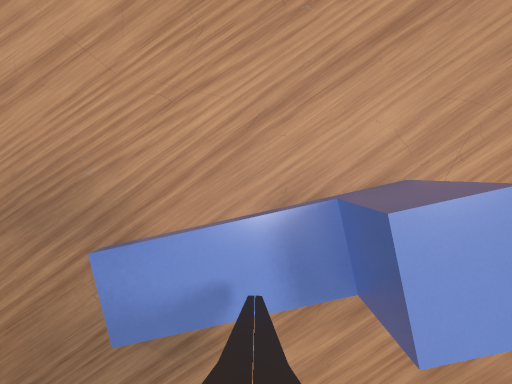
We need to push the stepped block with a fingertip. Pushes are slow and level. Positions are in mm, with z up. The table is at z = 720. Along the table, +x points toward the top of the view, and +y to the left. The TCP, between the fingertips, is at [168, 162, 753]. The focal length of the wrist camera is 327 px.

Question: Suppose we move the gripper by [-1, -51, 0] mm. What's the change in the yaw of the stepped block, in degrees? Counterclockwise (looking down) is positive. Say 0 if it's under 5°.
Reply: 13
